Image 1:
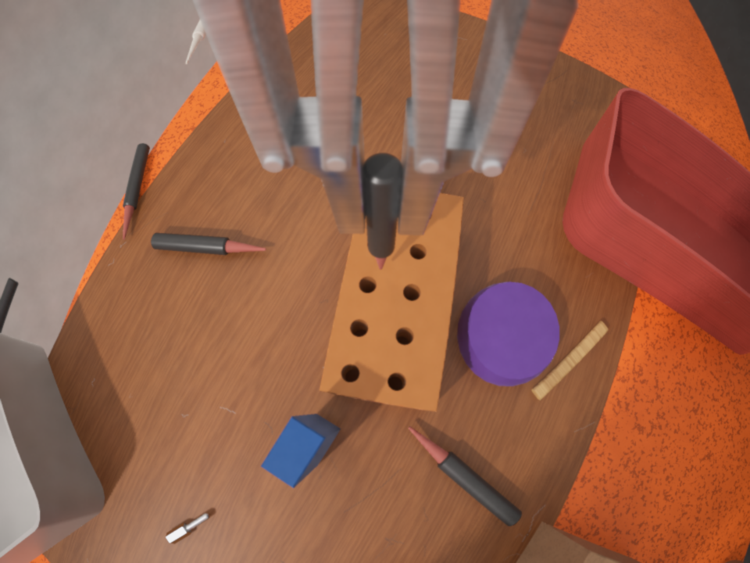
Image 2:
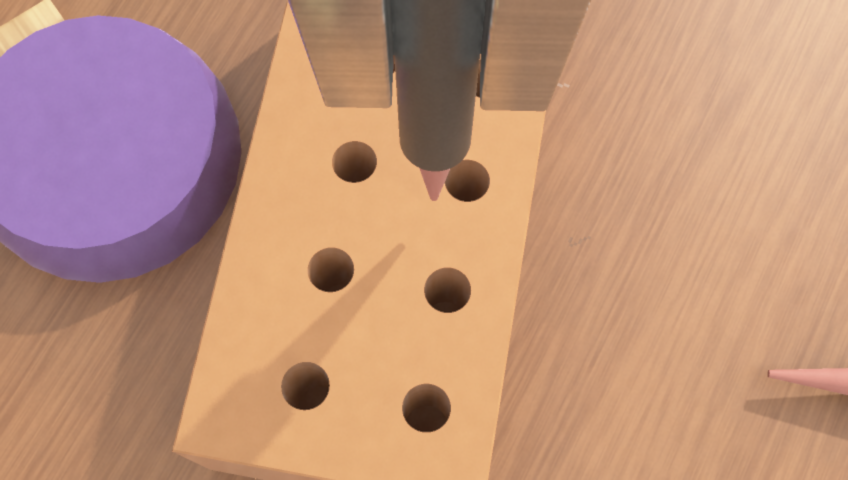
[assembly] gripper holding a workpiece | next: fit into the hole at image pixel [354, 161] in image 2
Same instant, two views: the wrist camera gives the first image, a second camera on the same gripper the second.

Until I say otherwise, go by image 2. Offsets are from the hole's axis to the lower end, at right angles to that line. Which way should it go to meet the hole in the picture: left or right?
Left
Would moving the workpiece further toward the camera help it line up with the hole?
No
